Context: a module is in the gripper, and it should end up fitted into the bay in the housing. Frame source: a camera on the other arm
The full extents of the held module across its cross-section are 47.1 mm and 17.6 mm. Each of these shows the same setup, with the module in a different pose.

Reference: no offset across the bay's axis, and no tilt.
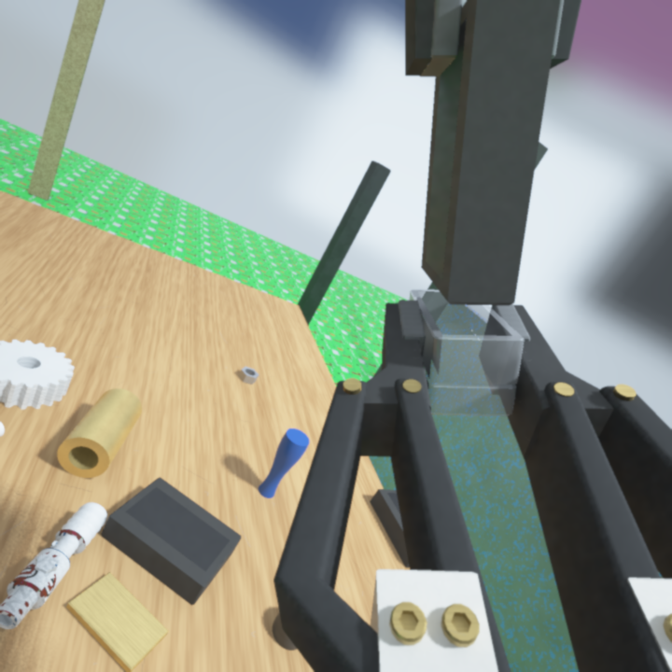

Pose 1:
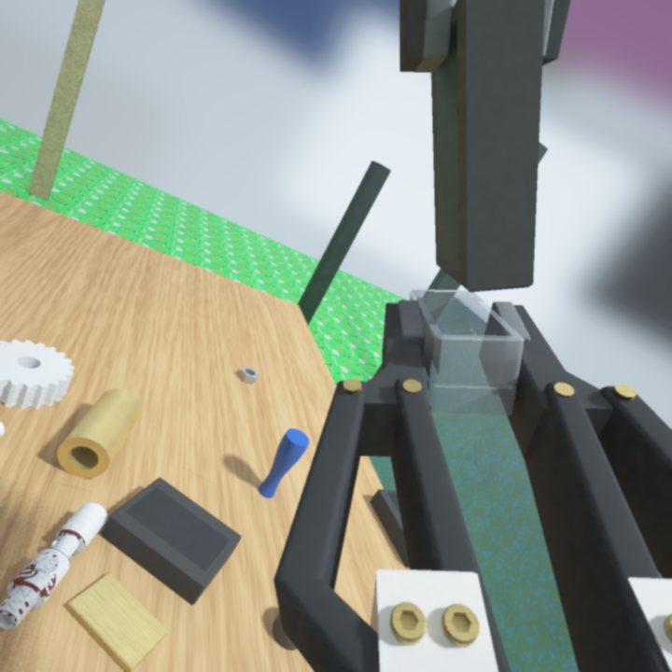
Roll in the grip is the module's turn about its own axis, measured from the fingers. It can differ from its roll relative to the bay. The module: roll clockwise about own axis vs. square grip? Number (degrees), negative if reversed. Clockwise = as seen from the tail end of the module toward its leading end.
0
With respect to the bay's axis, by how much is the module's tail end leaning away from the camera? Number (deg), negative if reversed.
+1
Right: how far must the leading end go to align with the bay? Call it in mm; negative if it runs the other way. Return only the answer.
-4.8
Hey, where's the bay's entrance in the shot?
[457, 309]
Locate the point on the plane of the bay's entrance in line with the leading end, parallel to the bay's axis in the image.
[473, 306]
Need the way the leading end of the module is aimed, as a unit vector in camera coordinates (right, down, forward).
[0.09, 0.95, 0.30]

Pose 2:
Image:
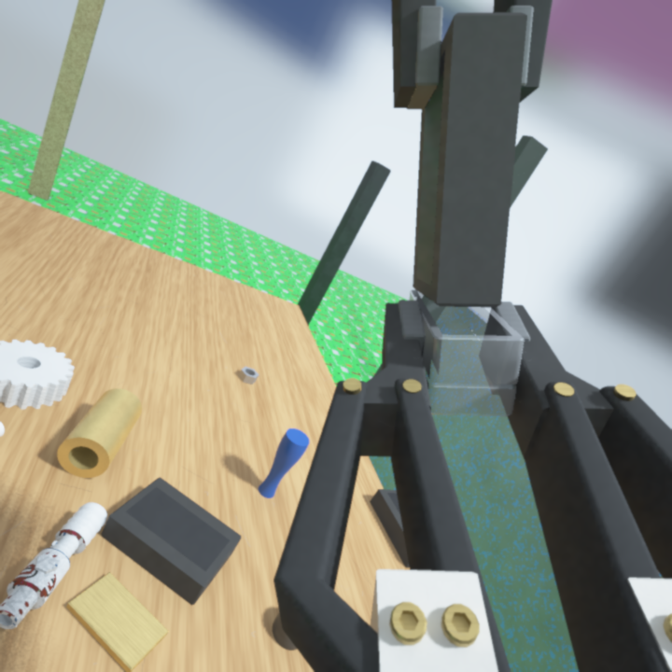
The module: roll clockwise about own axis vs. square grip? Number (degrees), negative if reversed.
0
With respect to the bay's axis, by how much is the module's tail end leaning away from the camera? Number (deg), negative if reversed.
+8
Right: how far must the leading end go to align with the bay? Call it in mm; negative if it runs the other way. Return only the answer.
+2.8
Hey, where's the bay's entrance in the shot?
[457, 309]
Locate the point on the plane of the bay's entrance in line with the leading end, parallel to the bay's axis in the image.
[448, 306]
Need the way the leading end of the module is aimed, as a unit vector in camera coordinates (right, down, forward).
[-0.01, 0.98, 0.20]

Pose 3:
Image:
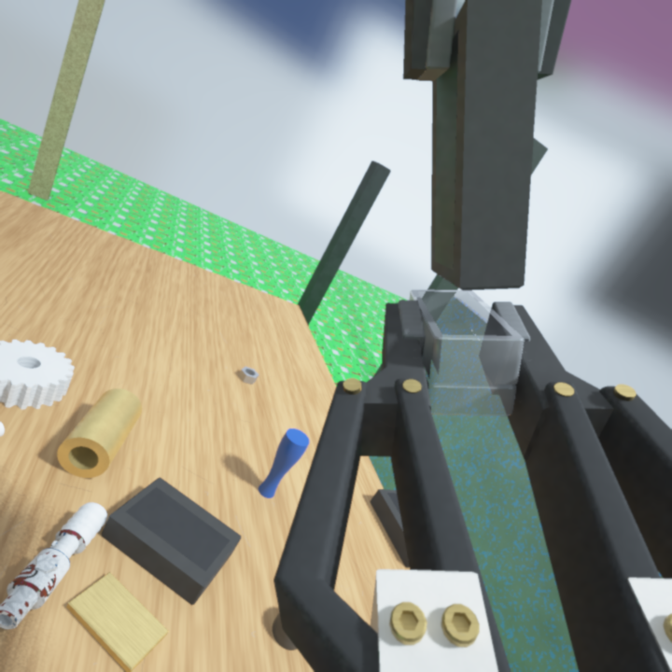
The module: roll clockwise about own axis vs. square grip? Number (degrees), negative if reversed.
0
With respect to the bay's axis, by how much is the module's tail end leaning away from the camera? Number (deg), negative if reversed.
+4
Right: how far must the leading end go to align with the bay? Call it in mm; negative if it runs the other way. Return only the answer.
-2.9
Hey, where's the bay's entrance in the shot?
[457, 309]
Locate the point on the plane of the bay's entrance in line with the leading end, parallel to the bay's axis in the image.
[467, 304]
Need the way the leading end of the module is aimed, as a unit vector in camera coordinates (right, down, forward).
[0.05, 0.97, 0.25]
